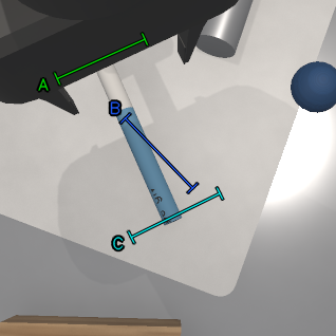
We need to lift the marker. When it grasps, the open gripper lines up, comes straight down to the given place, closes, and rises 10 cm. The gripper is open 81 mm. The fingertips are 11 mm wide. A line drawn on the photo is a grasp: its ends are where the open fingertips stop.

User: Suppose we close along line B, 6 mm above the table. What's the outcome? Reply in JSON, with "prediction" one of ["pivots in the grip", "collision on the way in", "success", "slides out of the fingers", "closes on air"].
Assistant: {"prediction": "collision on the way in"}
